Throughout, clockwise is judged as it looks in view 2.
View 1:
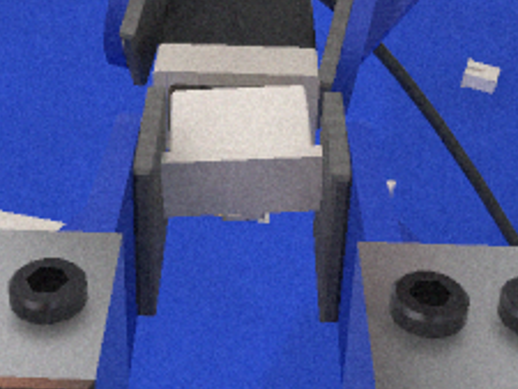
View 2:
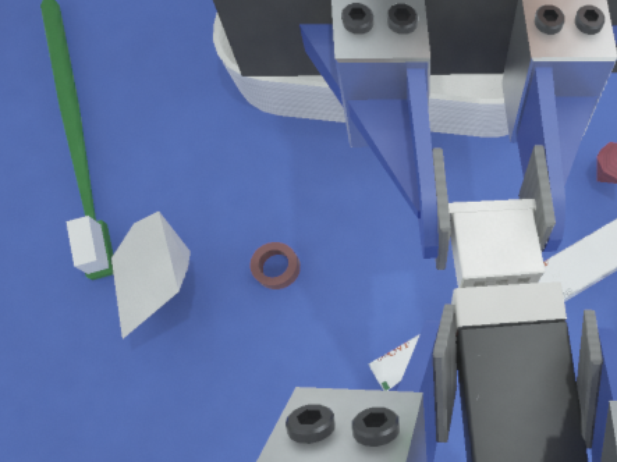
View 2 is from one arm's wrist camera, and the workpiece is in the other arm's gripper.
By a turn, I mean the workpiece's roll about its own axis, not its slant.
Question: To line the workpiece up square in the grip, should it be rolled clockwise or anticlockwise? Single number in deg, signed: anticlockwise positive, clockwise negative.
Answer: 3.6
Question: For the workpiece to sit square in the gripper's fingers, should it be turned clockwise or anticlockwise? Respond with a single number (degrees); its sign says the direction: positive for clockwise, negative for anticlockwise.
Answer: -3.6
